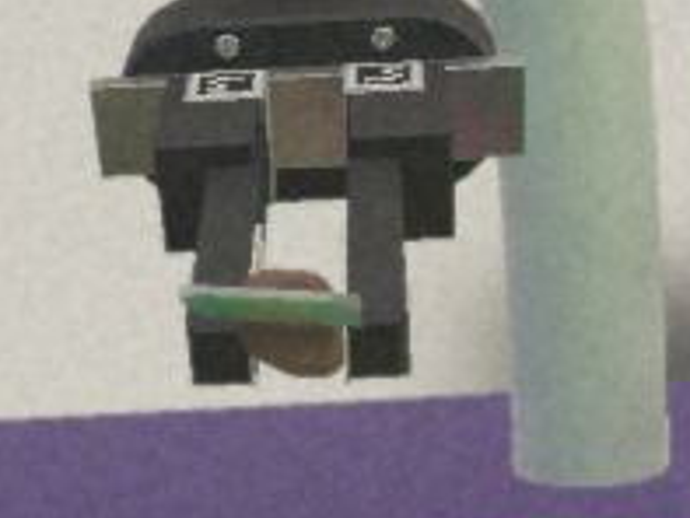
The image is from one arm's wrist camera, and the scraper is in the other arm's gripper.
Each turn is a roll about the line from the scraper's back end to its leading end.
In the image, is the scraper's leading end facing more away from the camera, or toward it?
toward
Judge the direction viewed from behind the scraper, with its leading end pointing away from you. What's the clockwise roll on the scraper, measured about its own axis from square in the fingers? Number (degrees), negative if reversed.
-6
